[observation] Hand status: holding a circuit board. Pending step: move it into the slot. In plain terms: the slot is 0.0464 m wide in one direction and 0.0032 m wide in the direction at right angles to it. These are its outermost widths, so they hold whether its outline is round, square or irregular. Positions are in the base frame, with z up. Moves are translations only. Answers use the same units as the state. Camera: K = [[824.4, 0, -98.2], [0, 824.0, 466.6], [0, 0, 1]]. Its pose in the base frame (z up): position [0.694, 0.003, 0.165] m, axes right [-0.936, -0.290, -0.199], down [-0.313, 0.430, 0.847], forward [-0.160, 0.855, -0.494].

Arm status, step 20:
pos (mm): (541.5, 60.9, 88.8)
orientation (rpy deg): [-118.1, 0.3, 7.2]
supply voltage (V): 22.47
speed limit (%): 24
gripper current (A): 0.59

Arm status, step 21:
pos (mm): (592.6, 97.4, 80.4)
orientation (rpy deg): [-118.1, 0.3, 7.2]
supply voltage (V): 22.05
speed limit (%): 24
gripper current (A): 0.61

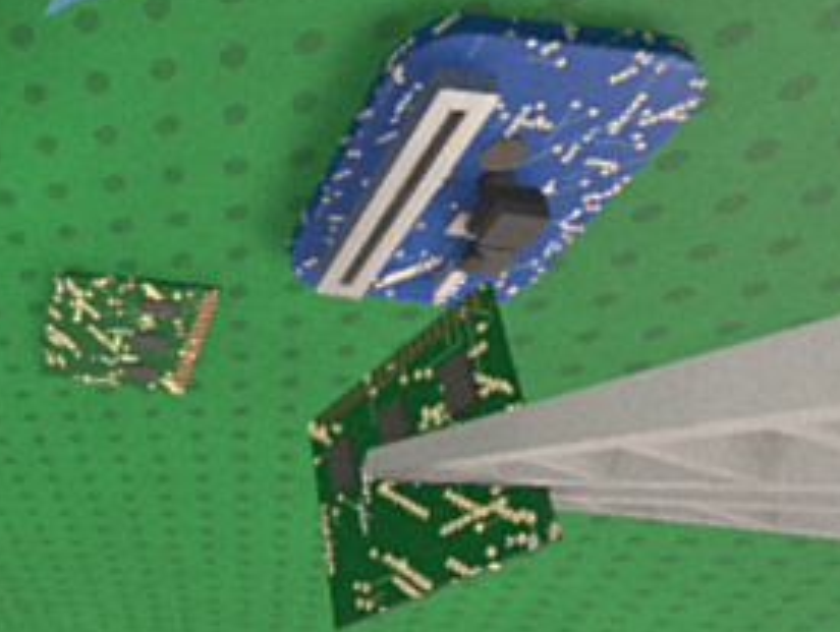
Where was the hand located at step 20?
(541.5, 60.9, 88.8)
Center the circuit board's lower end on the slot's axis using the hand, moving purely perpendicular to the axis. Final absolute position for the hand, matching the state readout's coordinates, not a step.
(584.5, 98.7, 80.4)
